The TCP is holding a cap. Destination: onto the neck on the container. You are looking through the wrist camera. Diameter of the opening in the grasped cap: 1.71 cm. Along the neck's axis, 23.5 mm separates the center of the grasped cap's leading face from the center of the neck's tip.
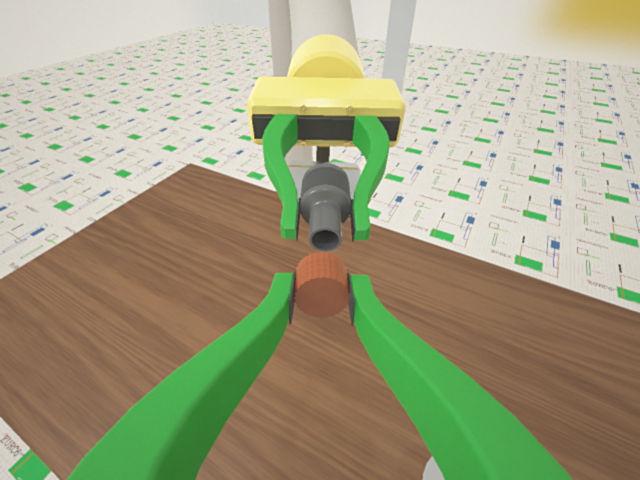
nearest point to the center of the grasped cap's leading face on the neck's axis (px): (325,278)
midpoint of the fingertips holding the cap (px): (321,282)
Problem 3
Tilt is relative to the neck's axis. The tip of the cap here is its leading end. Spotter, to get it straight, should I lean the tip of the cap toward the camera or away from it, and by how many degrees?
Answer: Toward the camera, 10.6°
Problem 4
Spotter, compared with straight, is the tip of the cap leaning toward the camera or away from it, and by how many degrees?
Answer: Away from the camera, 10.6°
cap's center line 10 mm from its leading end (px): (321,288)
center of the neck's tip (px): (325,240)
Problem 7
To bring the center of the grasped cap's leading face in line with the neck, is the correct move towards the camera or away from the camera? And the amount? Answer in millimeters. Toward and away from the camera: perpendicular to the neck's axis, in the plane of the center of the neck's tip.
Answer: 4.0 mm away
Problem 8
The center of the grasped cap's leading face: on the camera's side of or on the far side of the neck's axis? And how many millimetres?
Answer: 4.0 mm to the camera's side
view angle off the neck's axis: 44.2°
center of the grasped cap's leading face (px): (321,272)
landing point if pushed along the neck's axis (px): (321,234)
